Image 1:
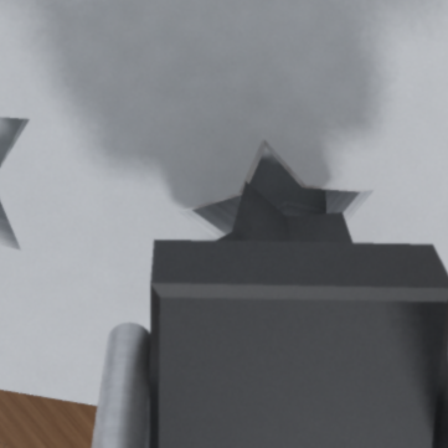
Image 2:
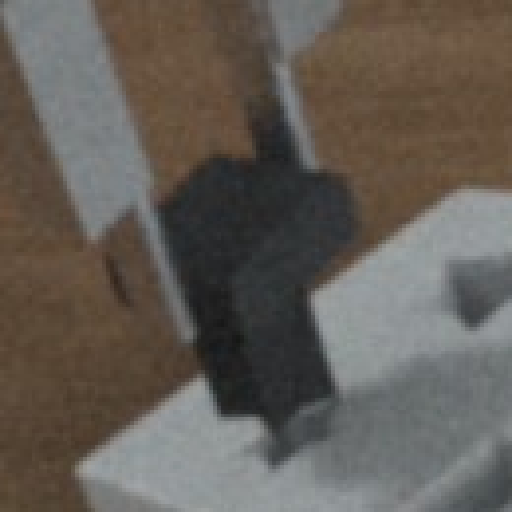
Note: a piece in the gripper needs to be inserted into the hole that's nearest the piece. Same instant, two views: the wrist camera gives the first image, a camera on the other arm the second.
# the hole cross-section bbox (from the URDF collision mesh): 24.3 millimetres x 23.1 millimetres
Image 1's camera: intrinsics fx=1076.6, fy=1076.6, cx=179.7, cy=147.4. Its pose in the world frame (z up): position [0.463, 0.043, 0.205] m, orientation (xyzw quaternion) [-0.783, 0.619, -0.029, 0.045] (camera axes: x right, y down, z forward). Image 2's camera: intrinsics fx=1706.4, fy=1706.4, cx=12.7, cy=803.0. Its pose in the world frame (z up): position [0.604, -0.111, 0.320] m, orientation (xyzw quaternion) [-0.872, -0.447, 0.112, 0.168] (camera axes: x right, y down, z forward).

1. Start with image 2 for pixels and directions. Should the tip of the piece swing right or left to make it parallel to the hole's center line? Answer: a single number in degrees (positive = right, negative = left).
2
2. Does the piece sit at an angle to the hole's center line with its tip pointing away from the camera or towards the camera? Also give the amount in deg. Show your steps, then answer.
Tip at (279, 395)
30 mm back along its center line: (236, 261)
If it were straight, that would be at (226, 249)
The difference has a component of 11.6 px towards the camera
At about 2.13 px/mm, that's 11.6 / 2.13 = 5.4 mm
Its rear end leans asin(5.4 / 30) = 10° that way, so its tip points away from the camera
So: Away, 10°
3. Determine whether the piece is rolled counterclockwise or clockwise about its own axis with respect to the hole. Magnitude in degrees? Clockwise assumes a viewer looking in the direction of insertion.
Counterclockwise, 7°
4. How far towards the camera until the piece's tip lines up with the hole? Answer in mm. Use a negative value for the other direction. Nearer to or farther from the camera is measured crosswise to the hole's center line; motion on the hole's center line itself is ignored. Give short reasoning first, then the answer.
Image 2: tip at (279, 395), hole at (289, 430)
Image 1: tip at (269, 258), hole at (278, 228)
Let g be the gap along the axis, d the offset away from image 2's camera, and s the offset to the right in image 2
s ≈ 0.5 mm
In image 2 it looks 6.7 mm out along the axis: 0.89 g + 0.45 d = 6.7
In image 1 it looks -1.1 mm across the axis (right is positive): -0.63 d - 0.78 s = -1.1
Solving: g = 7.0 mm, d = 1.1 mm
So: 1.1
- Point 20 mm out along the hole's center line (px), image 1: (275, 312)
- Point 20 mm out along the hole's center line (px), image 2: (255, 337)
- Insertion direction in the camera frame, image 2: [0.40, 0.72, 0.56]
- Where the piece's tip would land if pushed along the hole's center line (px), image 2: (290, 426)
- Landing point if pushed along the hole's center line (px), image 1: (270, 231)
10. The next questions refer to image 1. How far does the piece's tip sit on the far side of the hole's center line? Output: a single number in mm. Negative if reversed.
0.6
